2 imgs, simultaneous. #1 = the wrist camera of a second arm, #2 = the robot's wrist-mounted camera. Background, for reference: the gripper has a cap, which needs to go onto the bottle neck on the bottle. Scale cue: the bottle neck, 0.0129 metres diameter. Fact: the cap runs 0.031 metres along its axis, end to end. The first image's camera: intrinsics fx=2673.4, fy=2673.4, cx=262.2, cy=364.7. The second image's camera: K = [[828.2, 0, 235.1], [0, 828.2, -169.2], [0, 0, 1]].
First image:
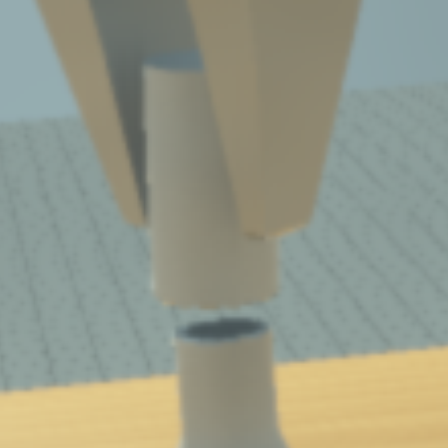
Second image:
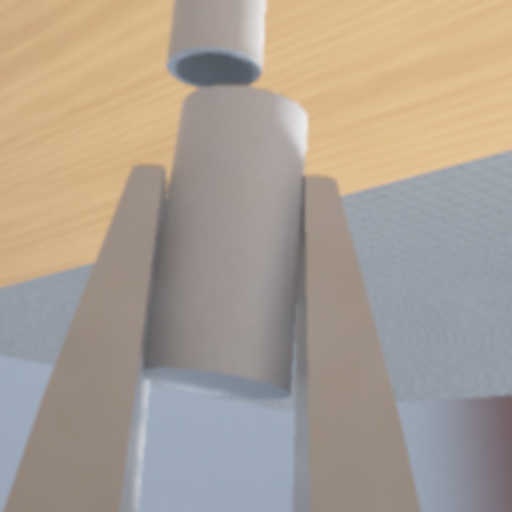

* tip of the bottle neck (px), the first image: [222, 329]
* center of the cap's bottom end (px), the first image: [215, 292]
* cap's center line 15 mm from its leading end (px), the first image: [212, 181]
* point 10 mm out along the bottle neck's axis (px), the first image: [216, 254]
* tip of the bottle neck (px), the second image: [214, 70]
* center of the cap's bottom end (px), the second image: [244, 111]
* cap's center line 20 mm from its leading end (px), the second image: [226, 274]
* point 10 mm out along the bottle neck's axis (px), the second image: [208, 145]
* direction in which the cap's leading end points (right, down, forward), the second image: [0.11, -0.75, 0.65]
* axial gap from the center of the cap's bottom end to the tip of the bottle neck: 3.7 mm
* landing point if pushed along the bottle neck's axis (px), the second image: [245, 85]
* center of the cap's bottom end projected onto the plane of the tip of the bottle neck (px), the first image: [218, 319]

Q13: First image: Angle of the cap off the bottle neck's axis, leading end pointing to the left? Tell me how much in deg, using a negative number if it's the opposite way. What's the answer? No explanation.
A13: 3

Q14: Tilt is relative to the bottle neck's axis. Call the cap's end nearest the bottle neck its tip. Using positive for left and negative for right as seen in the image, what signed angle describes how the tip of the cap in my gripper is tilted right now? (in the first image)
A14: 3°

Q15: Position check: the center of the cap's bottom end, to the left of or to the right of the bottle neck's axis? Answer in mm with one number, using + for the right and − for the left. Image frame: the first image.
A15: -0.5

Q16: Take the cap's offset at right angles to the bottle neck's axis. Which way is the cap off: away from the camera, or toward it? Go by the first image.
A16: away

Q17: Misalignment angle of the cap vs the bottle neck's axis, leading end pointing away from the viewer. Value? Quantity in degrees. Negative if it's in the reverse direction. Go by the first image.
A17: 2

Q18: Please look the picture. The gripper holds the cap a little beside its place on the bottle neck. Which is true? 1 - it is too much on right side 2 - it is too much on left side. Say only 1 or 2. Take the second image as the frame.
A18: 1

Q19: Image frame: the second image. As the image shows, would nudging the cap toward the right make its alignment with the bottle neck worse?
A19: Yes

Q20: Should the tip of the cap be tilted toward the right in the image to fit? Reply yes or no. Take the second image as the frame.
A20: no

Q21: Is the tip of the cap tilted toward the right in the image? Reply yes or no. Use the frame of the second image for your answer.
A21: yes
